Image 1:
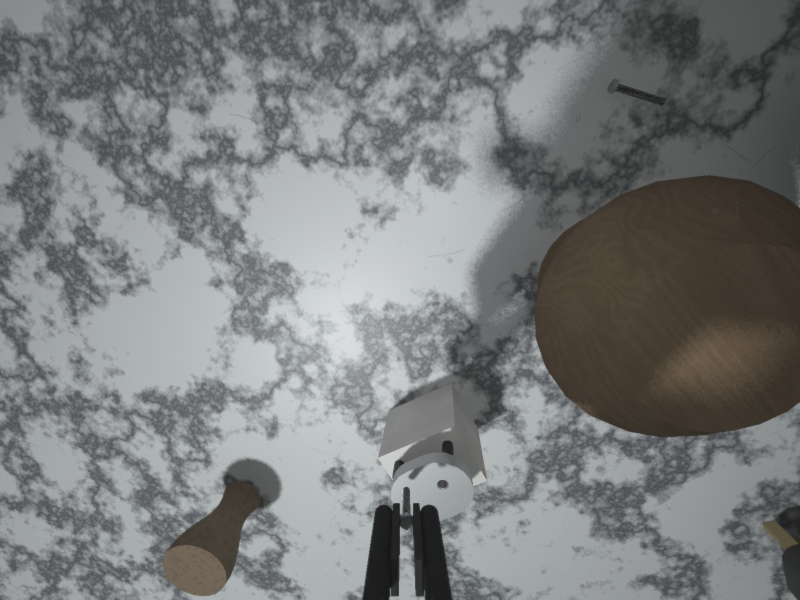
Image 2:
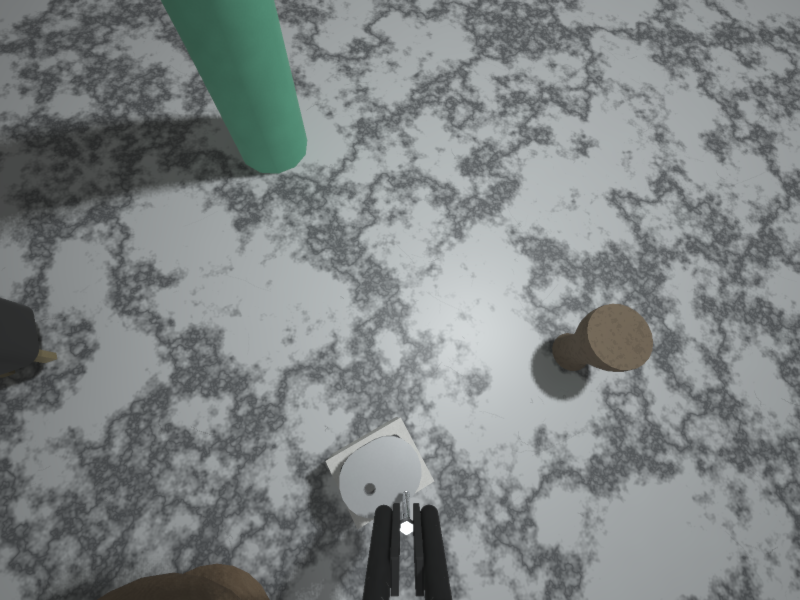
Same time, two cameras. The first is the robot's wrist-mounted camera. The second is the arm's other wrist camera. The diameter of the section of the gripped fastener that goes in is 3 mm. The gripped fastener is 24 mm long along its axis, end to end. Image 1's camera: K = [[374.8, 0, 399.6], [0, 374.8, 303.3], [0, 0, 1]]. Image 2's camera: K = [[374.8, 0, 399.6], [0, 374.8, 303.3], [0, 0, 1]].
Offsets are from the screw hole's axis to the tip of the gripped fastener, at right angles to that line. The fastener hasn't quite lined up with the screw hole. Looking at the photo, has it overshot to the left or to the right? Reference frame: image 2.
It has overshot to the right.
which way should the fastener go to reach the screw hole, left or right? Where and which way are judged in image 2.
left
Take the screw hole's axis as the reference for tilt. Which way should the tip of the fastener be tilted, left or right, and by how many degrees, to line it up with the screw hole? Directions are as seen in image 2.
Left, 5 degrees
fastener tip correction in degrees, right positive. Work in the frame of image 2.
-5
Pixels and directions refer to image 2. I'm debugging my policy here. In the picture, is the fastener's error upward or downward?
Downward
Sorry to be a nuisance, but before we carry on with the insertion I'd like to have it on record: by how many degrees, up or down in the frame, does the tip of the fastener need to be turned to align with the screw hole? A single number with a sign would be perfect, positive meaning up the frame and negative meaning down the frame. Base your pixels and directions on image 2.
-16°
